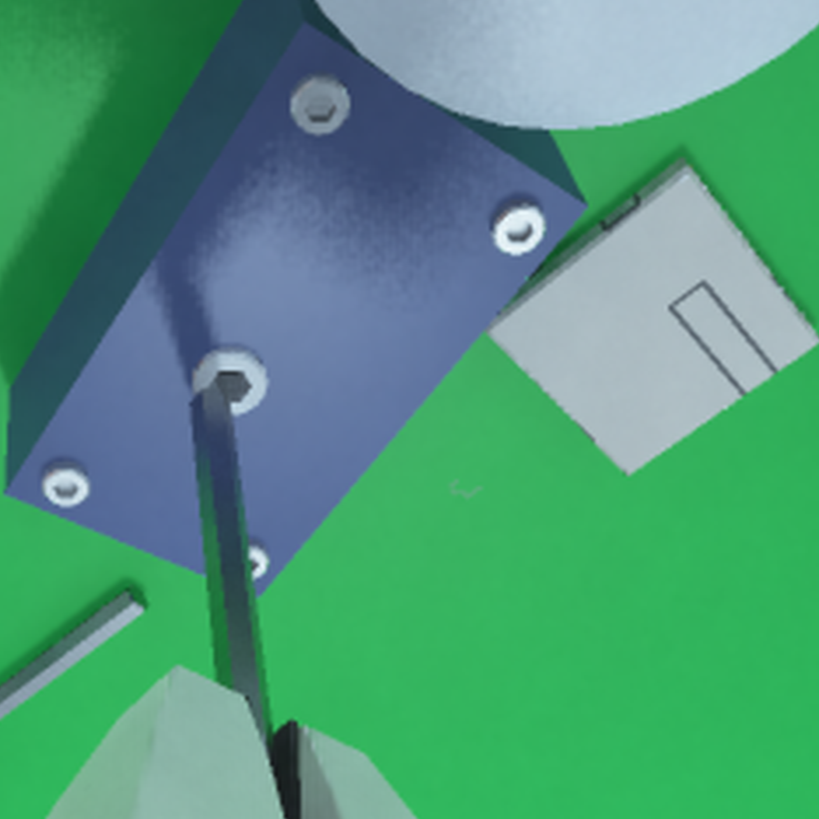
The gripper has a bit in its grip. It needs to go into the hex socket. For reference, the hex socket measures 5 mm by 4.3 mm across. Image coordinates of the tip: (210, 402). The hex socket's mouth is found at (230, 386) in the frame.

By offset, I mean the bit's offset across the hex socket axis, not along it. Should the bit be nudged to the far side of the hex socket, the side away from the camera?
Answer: No
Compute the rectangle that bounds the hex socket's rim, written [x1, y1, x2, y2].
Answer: [209, 370, 251, 402]
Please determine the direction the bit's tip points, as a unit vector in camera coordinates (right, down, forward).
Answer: [-0.10, -0.73, 0.68]
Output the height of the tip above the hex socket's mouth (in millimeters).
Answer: 1 mm
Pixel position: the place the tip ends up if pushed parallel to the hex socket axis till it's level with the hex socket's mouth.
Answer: (209, 398)
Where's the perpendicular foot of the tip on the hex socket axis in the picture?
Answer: (230, 390)
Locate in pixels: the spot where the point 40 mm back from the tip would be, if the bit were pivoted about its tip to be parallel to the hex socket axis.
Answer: (239, 653)
